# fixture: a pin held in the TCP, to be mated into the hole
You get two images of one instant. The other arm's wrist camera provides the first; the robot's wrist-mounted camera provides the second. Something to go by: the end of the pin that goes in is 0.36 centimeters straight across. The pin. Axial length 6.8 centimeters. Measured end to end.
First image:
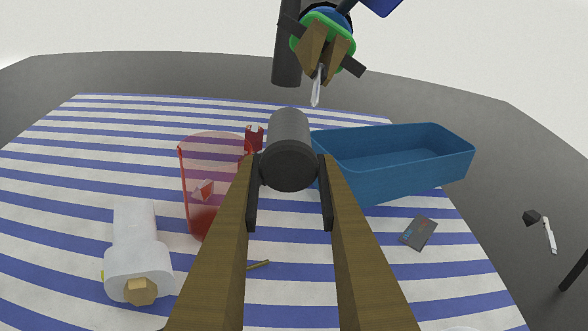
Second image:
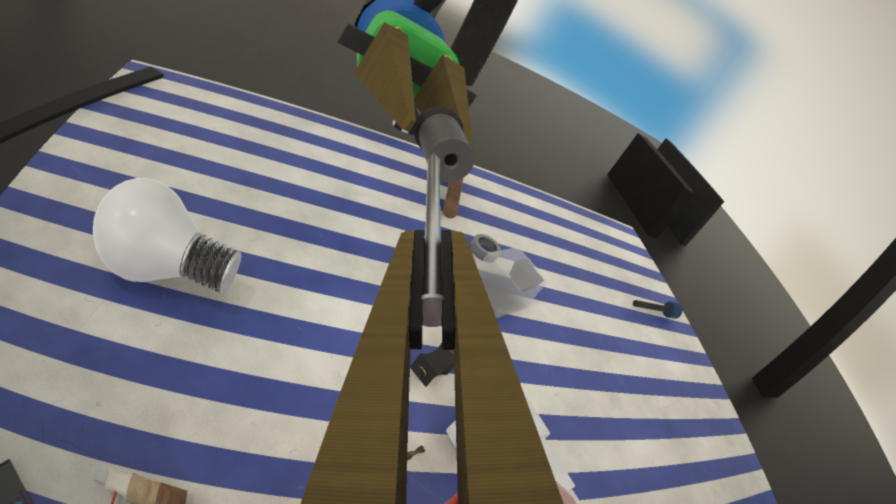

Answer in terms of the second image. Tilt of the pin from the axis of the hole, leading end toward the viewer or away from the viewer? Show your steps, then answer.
Leading end at (433, 153)
50 mm back along its center line: (432, 252)
If it were straight, that would be at (467, 250)
The difference has a component of 8.8 px toward the viewer
At about 3.63 px/mm, that's 8.8 / 3.63 = 2.4 mm
Its rear end leans asin(2.4 / 50) = 3° that way, so its leading end points away from the viewer
Final answer: Away

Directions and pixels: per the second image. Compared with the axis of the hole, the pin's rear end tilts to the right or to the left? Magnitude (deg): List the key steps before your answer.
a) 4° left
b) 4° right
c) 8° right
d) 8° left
Leading end at (433, 153)
50 mm back along its center line: (432, 252)
If it were straight, that would be at (467, 250)
The difference has a component of 33.4 px to the left
At about 4.62 px/mm, that's 33.4 / 4.62 = 7.2 mm
Its rear end leans asin(7.2 / 50) = 8° that way, so its leading end points to the right
Final answer: d

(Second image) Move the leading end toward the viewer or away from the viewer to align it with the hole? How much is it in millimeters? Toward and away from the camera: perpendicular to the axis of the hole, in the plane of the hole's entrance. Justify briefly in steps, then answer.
The second image: leading end at (433, 153), hole at (451, 161)
The first image: leading end at (313, 107), hole at (288, 125)
Let g be the gap along the axis, d the offset away from the second image's camera, and s the offset to the right in the second image
s ≈ -4.3 mm
In the second image it looks -4.3 mm out along the axis: 0.47 g + 0.88 d + 0.03 s = -4.3
In the first image it looks 7.3 mm out along the axis: 0.49 g - 0.54 d + 0.69 s = 7.3
Solving: g = 9.9 mm, d = -10.0 mm
Final answer: 10.0 mm away

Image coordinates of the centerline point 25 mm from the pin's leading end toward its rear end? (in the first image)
(316, 89)

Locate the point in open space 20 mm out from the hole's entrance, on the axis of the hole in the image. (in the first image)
(288, 103)

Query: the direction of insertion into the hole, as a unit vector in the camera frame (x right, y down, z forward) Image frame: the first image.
[0.02, 0.60, -0.80]

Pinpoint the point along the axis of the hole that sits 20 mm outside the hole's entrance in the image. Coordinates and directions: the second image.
(463, 190)

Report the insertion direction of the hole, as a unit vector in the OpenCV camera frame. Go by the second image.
[-0.17, -0.60, 0.78]

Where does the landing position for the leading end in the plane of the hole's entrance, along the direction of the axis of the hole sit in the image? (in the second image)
(429, 140)

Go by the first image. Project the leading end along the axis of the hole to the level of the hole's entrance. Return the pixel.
(315, 118)
